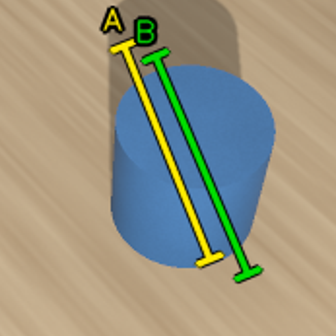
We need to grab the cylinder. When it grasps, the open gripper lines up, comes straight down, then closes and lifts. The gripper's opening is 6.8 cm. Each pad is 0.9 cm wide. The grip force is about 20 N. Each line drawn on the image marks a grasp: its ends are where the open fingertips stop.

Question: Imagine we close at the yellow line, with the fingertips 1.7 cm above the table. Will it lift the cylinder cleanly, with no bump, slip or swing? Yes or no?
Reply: Yes
